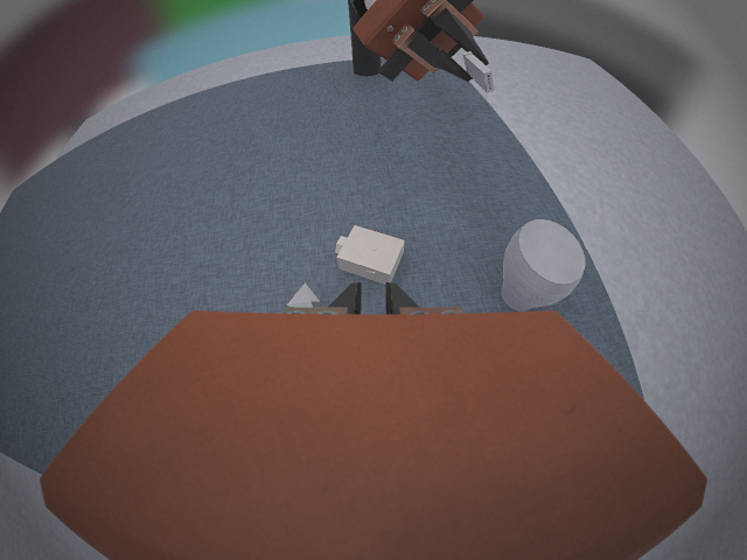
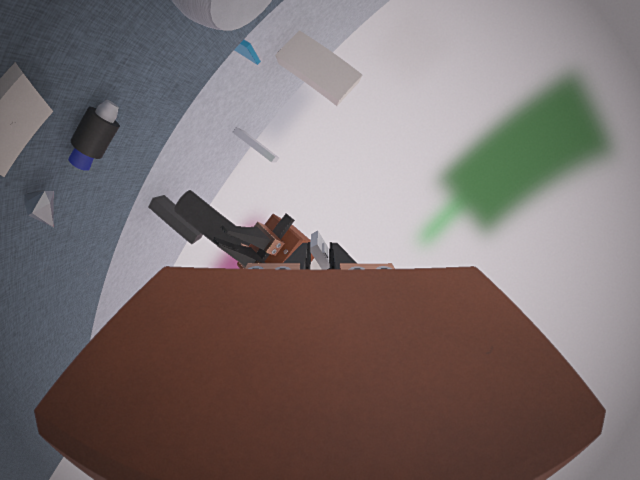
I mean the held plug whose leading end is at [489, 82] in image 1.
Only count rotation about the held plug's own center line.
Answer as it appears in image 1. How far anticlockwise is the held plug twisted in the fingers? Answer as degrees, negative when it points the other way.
-29.8
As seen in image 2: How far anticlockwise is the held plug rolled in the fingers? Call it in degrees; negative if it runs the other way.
+29.8
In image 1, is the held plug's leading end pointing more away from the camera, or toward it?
Toward
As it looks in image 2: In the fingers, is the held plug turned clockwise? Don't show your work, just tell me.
No
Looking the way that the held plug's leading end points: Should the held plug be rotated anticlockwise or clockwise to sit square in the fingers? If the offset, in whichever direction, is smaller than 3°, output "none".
Clockwise
